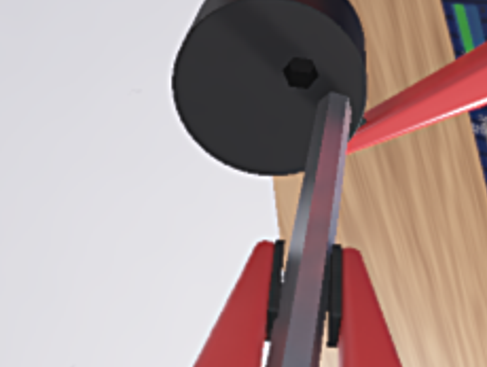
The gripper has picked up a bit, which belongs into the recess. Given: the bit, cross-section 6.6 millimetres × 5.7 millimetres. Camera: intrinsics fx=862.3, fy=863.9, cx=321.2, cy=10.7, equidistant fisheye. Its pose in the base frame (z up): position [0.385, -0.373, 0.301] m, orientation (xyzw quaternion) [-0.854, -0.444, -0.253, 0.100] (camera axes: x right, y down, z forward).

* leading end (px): (335, 105)
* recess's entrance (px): (300, 73)
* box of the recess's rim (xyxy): [283, 57, 318, 88]
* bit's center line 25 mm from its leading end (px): (324, 171)
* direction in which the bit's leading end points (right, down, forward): [0.08, -0.34, 0.94]
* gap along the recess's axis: 0.6 mm
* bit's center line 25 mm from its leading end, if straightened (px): (332, 169)
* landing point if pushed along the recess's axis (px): (335, 104)
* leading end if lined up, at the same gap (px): (300, 74)

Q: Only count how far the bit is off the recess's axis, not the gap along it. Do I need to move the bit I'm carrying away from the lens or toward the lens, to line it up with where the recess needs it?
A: I need to move it toward the lens.

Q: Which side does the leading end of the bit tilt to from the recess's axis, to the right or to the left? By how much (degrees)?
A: right, 3°

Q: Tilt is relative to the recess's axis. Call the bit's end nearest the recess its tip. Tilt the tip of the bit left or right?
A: Left

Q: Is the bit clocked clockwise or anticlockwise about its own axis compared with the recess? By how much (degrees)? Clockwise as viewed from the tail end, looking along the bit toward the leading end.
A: clockwise, 8°

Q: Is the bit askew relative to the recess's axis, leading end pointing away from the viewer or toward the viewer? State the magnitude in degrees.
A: toward, 2°

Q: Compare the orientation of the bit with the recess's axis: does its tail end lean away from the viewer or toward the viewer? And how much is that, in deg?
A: away, 2°

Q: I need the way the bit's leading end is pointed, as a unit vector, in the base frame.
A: [0.08, 0.63, -0.77]

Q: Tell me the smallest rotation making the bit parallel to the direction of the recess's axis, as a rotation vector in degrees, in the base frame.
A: [-3, 0, 0]

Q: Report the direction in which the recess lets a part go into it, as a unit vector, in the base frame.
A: [0.08, 0.59, -0.81]
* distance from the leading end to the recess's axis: 9.3 mm
